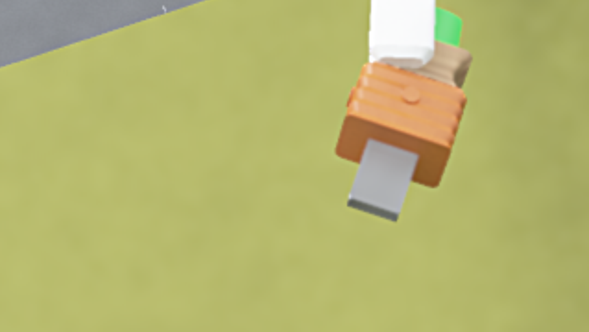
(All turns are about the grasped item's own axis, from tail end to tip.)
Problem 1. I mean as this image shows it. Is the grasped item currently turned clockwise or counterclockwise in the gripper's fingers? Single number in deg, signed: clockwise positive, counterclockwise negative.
10
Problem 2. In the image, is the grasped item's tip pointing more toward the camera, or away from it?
toward
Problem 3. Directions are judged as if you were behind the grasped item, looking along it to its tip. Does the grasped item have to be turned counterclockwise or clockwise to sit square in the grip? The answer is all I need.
clockwise
